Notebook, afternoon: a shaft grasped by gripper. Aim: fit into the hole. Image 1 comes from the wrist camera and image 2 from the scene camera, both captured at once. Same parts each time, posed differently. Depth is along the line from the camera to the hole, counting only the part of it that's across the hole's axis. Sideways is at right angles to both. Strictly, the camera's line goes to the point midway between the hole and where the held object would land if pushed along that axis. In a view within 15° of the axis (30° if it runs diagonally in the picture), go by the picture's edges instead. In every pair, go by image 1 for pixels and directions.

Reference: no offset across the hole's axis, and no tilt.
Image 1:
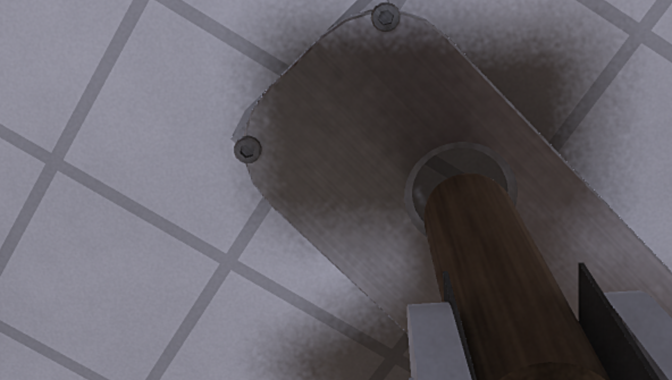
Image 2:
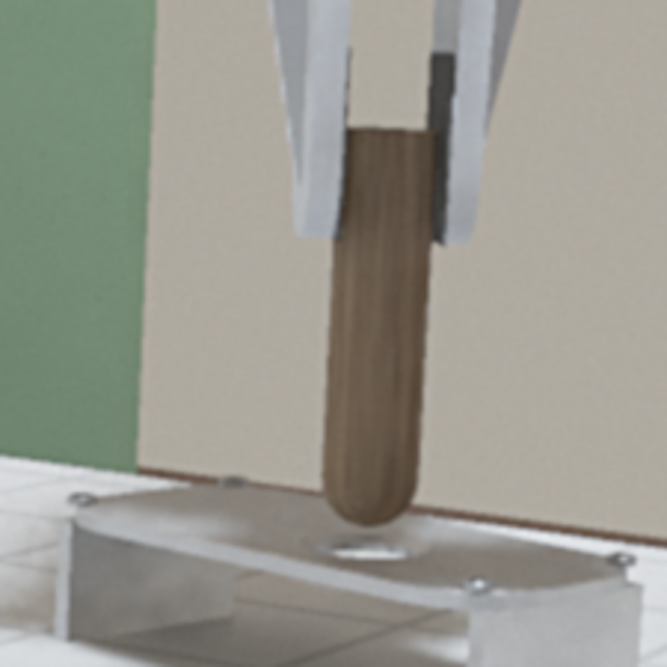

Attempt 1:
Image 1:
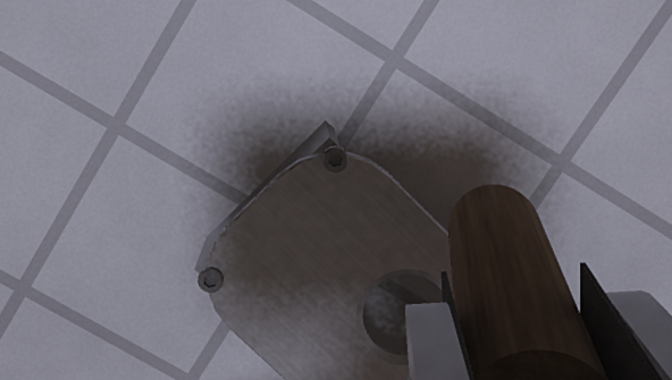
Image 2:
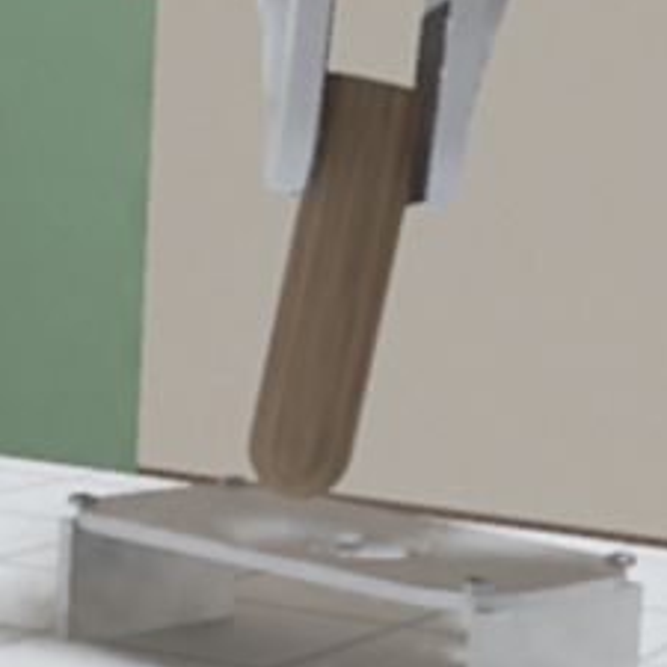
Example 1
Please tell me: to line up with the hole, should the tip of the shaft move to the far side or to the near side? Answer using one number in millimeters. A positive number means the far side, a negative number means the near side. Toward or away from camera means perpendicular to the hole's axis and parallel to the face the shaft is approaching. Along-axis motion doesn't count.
+16.4

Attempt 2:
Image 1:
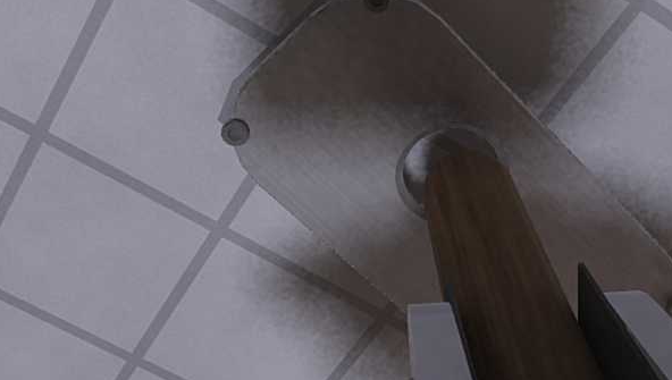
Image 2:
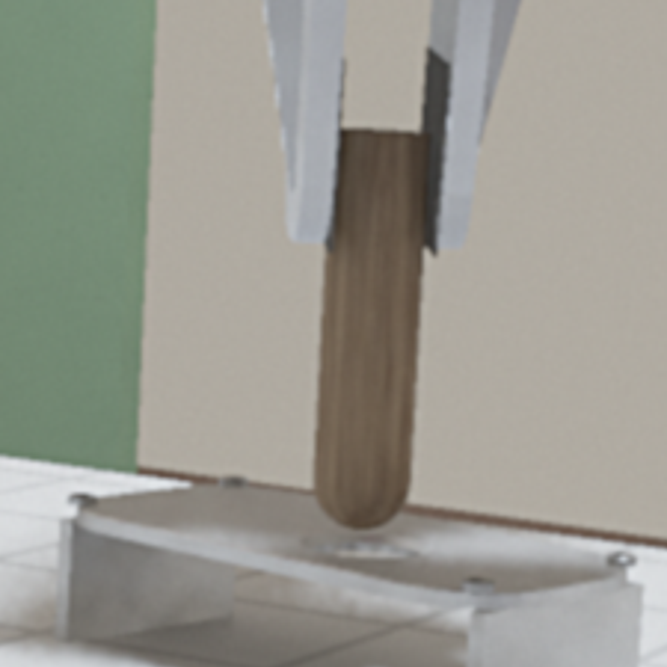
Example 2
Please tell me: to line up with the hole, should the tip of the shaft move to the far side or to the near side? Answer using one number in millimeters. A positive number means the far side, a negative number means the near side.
+0.9

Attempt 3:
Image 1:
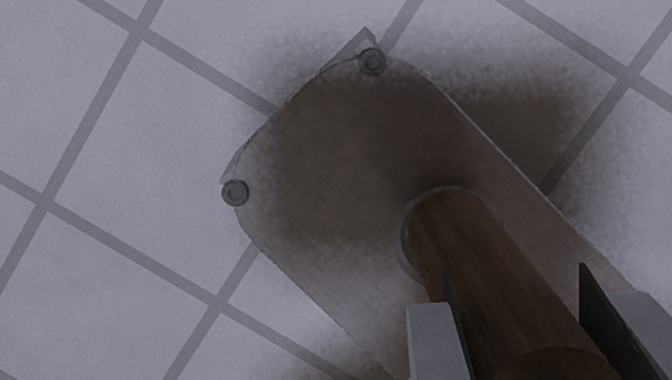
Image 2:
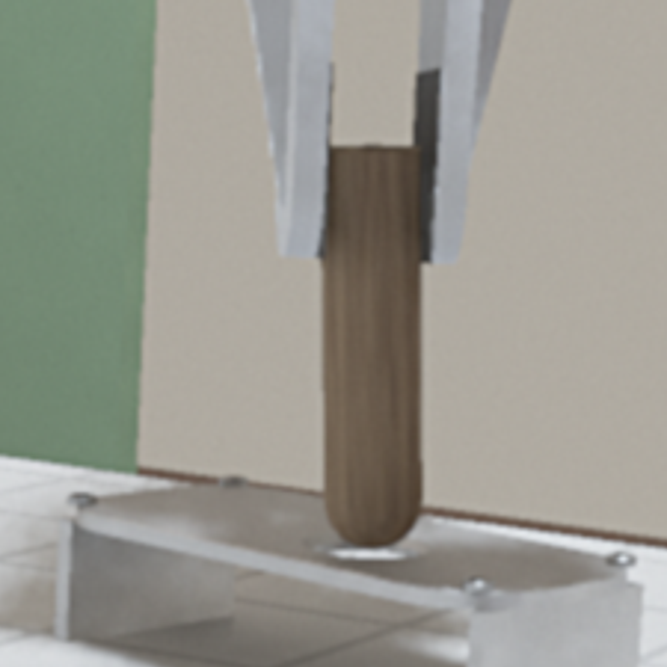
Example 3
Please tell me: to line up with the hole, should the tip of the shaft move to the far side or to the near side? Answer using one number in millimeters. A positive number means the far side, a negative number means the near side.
+4.2

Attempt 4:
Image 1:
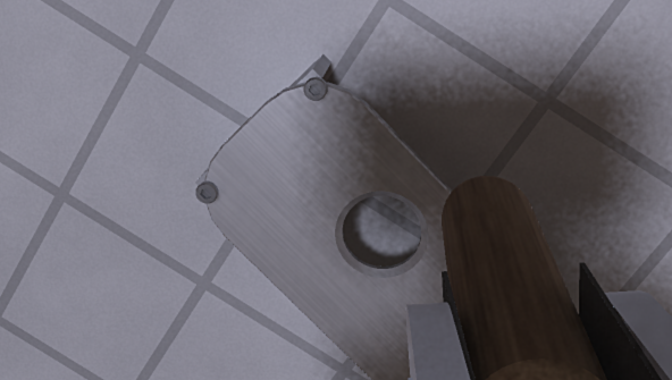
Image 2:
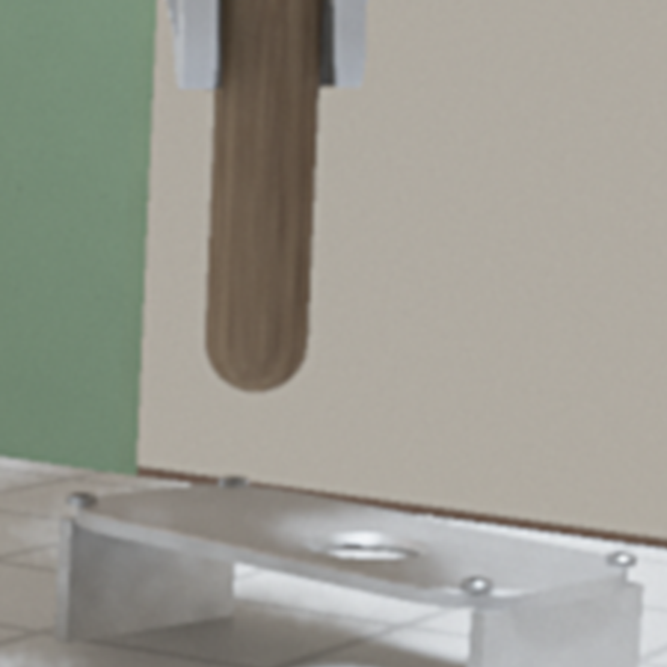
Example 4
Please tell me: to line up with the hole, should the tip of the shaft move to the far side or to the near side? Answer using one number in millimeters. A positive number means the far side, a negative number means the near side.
+16.6

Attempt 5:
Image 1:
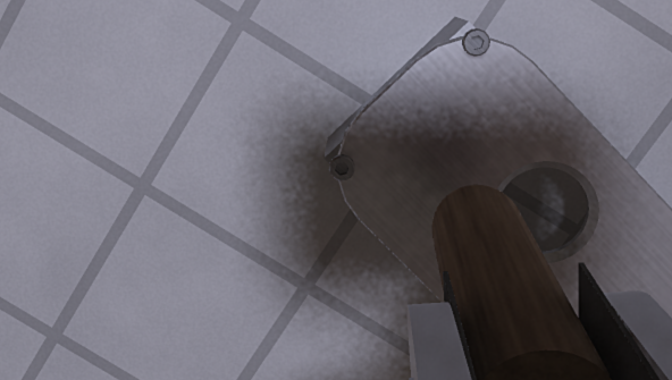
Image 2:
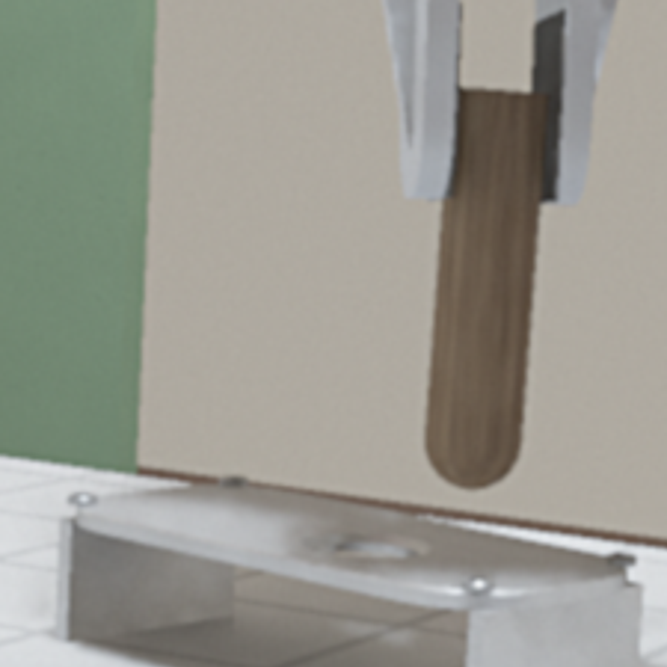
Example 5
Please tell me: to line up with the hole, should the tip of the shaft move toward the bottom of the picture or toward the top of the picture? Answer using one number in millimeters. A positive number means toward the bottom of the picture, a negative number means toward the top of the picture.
+2.6
